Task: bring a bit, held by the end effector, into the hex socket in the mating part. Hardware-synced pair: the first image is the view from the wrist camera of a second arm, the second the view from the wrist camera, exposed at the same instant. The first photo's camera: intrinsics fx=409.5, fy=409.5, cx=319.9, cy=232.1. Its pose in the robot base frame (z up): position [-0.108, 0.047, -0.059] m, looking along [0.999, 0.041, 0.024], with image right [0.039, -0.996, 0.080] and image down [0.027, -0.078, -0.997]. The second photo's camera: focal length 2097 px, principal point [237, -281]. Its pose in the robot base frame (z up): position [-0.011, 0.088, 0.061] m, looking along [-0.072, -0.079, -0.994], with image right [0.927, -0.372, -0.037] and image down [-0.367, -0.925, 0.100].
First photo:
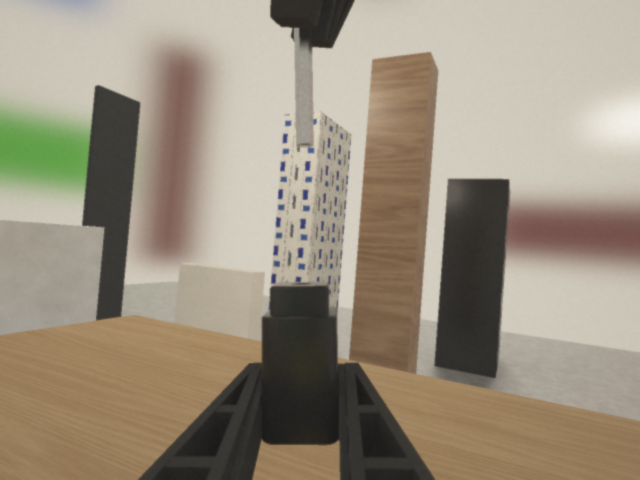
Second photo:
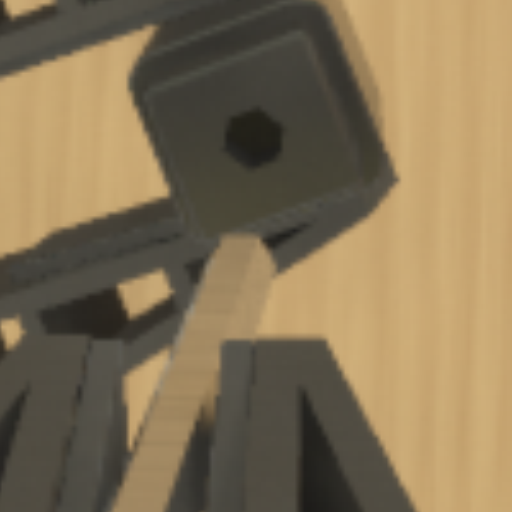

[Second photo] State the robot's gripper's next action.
Swing the bit's rear end 3° to the right, pivoting on its tip. Roll it 21° anticlockwise, as seen from its rear end. Move the bit 1 mm to the left and 1 mm toward the top of the picture. Then push it straight in.
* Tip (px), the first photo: [305, 146]
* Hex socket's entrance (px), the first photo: [301, 283]
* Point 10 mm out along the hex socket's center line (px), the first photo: [300, 231]
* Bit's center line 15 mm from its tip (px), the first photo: [303, 69]
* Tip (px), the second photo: [241, 265]
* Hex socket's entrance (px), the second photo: [253, 138]
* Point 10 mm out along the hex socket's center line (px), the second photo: [246, 174]
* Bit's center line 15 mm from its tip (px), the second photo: [206, 364]
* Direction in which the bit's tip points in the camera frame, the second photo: [0.10, -0.02, 0.99]
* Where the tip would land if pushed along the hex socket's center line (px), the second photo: [261, 152]
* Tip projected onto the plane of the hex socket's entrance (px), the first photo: [306, 283]
